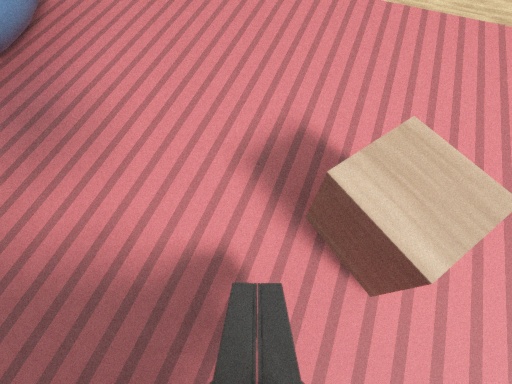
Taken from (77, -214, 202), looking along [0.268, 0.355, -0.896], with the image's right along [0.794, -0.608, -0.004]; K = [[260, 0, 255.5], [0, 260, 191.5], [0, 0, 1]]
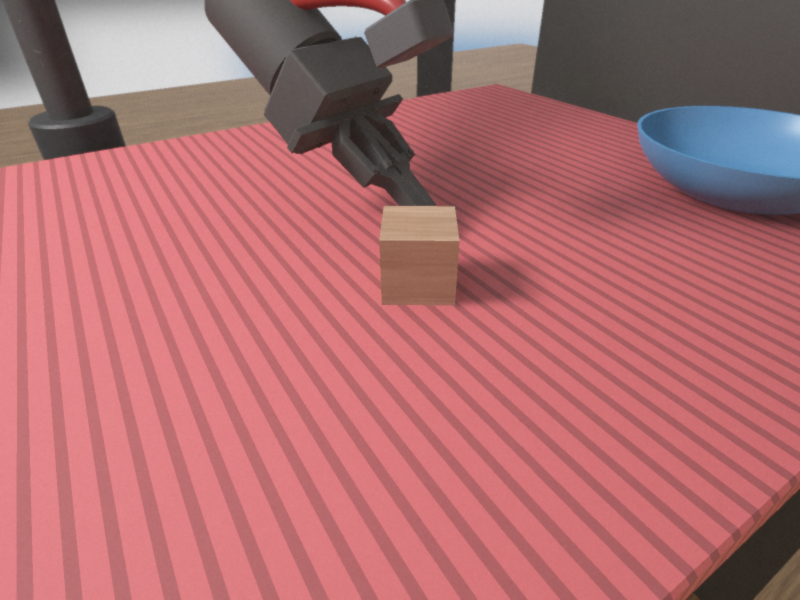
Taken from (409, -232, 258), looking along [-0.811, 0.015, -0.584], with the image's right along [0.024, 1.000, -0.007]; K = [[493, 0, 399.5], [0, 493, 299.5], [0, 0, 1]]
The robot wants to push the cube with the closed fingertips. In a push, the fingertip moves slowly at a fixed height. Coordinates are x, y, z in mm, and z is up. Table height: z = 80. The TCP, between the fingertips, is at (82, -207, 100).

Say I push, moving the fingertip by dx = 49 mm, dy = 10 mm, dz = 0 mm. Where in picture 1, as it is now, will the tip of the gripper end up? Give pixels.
(332, 202)

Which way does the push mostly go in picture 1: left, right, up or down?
up

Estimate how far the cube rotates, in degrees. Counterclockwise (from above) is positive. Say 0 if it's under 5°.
-16

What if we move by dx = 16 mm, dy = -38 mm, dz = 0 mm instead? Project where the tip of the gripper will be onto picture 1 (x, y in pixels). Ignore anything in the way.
(363, 361)

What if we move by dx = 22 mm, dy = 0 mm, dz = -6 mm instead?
(300, 261)
